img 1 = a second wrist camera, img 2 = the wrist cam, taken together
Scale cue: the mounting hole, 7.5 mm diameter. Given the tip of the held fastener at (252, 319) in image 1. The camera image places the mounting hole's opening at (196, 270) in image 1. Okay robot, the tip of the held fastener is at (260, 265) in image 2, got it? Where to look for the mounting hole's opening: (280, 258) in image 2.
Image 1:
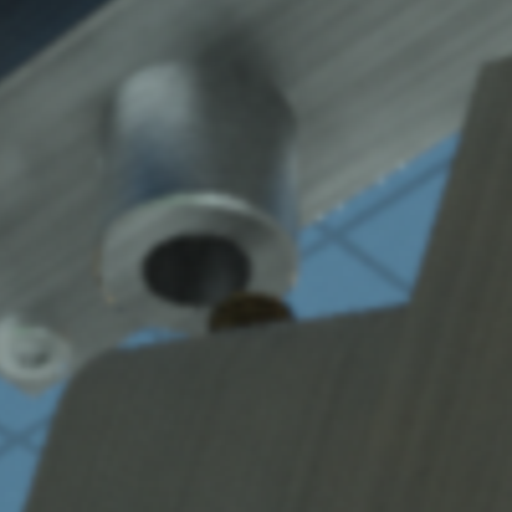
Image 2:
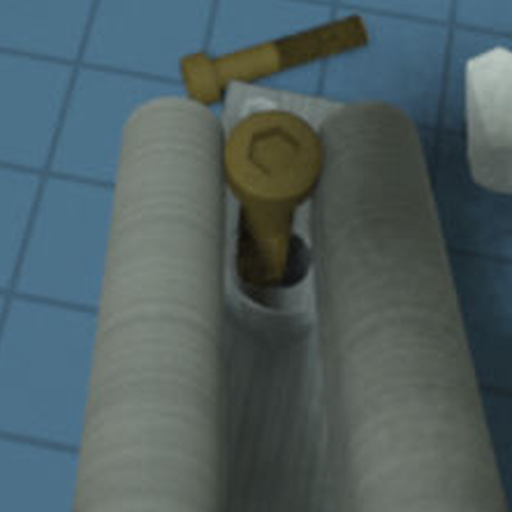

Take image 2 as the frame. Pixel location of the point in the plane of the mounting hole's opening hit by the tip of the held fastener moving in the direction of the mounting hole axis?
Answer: (258, 279)
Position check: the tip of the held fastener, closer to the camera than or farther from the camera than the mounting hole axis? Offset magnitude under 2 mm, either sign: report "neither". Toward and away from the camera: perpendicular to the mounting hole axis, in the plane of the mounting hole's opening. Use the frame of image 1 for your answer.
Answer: neither
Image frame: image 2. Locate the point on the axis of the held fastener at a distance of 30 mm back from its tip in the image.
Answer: (273, 159)
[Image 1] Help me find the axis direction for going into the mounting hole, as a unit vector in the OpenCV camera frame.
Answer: [0.01, -0.81, 0.59]
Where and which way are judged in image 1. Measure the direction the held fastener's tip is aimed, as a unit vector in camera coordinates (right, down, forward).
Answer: [0.01, -0.81, 0.59]
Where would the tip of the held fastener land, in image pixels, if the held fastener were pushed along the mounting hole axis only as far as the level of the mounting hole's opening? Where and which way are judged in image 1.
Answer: (252, 265)
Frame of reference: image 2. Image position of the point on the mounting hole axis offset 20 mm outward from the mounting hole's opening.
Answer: (290, 194)
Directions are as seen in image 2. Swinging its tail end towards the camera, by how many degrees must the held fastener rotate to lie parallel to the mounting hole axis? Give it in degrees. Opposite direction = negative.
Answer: -0.1
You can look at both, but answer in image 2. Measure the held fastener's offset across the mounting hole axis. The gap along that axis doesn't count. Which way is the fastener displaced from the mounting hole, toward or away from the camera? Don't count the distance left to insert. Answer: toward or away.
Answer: toward
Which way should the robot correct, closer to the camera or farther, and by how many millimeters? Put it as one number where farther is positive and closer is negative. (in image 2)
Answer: +2.9 mm
